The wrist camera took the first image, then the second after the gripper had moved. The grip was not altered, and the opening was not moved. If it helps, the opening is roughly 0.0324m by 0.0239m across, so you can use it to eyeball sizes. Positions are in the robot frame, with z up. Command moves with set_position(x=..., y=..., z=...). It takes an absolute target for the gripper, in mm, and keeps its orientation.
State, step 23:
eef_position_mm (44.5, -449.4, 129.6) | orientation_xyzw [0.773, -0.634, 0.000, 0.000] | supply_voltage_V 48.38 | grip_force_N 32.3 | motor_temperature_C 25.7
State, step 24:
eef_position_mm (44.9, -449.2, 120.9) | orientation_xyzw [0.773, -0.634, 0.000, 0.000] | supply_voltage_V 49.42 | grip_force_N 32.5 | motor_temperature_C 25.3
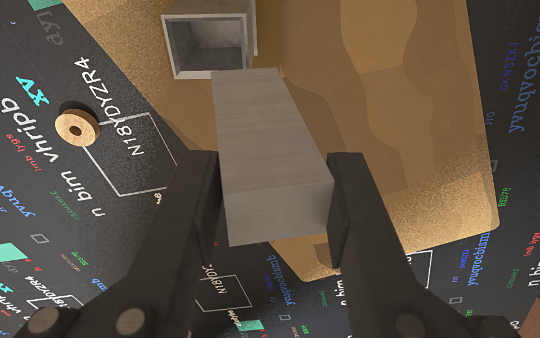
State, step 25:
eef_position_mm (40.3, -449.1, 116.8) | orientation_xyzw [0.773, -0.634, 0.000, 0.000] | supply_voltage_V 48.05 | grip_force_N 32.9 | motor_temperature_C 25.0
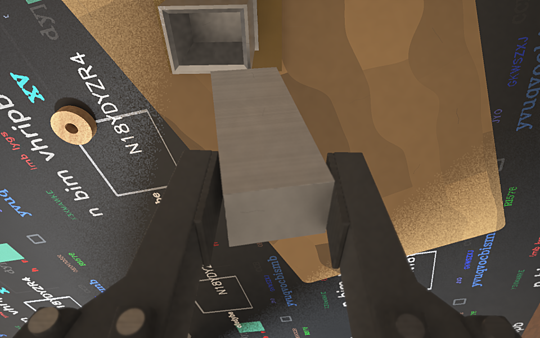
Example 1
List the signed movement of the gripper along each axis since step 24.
(-4.6, 0.1, -4.1)

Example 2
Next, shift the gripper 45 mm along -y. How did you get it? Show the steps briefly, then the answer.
Now at (40.3, -449.1, 116.8)
Move by (0.0, -45.0, 0.0)
x: 40.3 + 0.0 = 40.3
y: -449.1 - 45.0 = -494.1
z: 116.8 + 0.0 = 116.8
Answer: set_position(x=40.3, y=-494.1, z=116.8)
